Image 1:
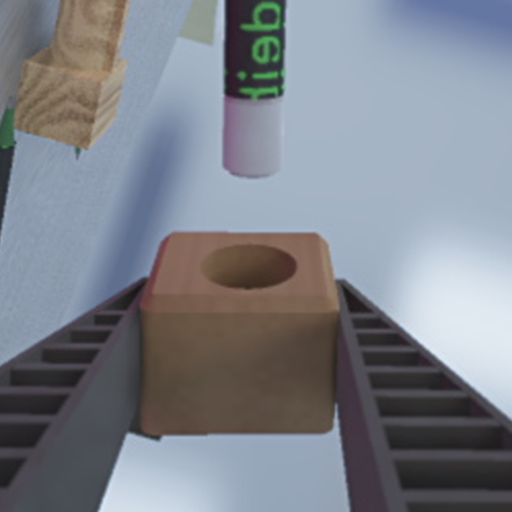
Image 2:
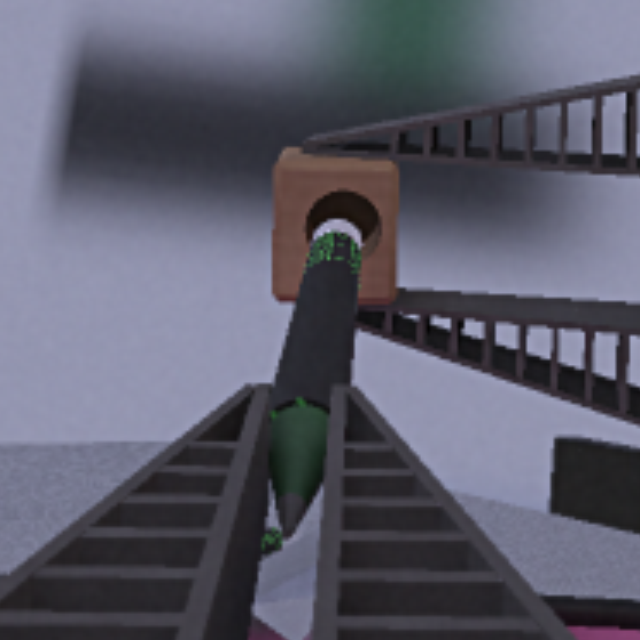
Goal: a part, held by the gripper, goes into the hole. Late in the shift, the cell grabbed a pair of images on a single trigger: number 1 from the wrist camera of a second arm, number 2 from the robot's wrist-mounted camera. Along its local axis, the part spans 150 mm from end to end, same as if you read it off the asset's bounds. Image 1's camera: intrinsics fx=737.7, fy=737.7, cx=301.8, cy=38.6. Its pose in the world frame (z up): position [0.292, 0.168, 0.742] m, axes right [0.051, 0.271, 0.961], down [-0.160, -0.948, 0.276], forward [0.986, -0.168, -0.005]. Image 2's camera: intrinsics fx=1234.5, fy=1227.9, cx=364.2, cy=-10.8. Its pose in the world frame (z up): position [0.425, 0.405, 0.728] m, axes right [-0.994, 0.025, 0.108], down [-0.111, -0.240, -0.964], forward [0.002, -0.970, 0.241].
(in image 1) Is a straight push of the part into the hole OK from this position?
Yes. It's lined up and straight, so push it straight in.
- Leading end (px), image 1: (252, 170)
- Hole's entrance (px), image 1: (248, 265)
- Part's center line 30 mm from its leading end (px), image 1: (255, 12)
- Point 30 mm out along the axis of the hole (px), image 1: (251, 113)
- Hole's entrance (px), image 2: (343, 228)
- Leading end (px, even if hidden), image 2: (337, 243)
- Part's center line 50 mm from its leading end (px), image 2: (327, 298)
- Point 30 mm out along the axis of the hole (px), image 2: (340, 255)
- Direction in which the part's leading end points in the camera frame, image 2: [0.01, 0.00, 1.00]
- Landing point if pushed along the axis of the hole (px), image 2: (339, 227)
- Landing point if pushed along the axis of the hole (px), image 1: (250, 262)
